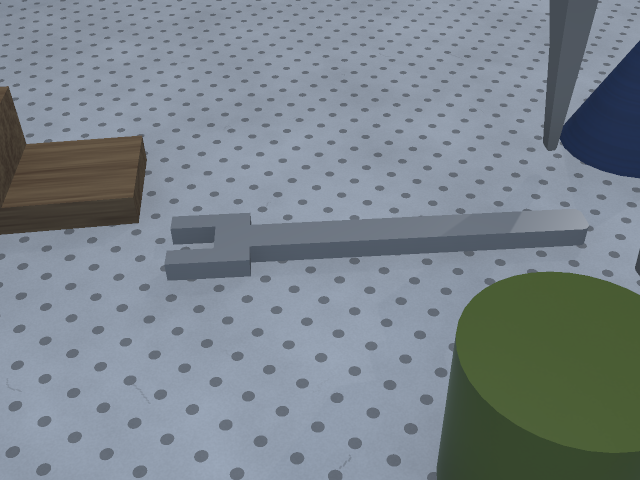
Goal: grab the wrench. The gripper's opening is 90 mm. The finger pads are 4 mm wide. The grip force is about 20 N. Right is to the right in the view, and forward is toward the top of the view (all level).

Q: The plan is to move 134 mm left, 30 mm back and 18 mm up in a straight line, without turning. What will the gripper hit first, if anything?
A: Nothing
